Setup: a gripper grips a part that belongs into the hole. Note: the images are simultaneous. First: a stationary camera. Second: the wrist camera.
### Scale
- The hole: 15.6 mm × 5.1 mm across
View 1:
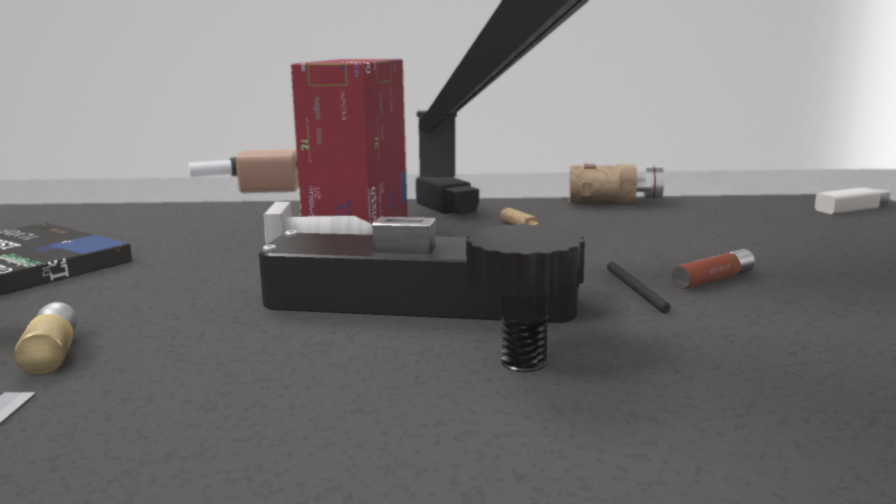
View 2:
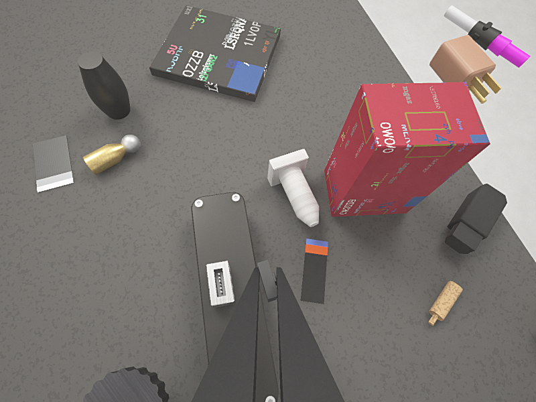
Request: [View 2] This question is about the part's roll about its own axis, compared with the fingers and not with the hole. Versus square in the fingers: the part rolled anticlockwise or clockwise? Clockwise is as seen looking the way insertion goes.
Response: Anticlockwise
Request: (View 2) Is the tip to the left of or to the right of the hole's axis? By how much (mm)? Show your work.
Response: Tip at [267, 286], hole at [219, 282]
Gap along the axis ≈ 13.9 mm
Pushed straight in, it lands at [266, 290]
Its miss has a component of 47.1 px to the right
Scale that way ≈ 1.78 px/mm
Offset = 47.1 / 1.78 = 26.5 mm
=> Right, 26.5 mm
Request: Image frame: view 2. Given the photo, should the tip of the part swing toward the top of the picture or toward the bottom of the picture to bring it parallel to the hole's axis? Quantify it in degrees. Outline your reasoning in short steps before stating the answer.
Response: Tip at [267, 286]
20 mm back along its center line: [267, 281]
If it were straight, that would be at [270, 280]
The difference has a component of 1.2 px toward the bottom of the picture
At about 2.18 px/mm, that's 1.2 / 2.18 = 0.6 mm
Its top leans asin(0.6 / 20) = 2° that way, so its tip points toward the top of the picture
=> Down, 2°
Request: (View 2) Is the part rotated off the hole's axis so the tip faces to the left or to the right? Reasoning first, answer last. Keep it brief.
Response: Tip at [267, 286]
20 mm back along its center line: [267, 281]
If it were straight, that would be at [270, 280]
The difference has a component of 2.2 px to the left
At about 2.15 px/mm, that's 2.2 / 2.15 = 1.0 mm
Its top leans asin(1.0 / 20) = 3° that way, so its tip points to the right
=> Right
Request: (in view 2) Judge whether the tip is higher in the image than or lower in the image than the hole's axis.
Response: Lower
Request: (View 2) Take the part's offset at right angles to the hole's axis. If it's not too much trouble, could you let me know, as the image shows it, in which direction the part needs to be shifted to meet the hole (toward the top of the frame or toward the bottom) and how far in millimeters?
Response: Toward the top of the frame, 4.3 mm
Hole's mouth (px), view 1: [404, 220]
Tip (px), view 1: [437, 175]
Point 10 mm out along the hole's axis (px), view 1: [403, 196]
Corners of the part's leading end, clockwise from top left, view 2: [259, 274], [267, 271], [276, 299], [268, 302]
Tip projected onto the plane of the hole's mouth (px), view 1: [438, 207]
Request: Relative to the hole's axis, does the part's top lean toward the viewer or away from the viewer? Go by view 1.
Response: Toward
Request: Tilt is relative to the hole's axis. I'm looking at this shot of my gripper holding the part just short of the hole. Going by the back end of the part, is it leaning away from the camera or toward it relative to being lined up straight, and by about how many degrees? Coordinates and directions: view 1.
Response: Toward the camera, 3°
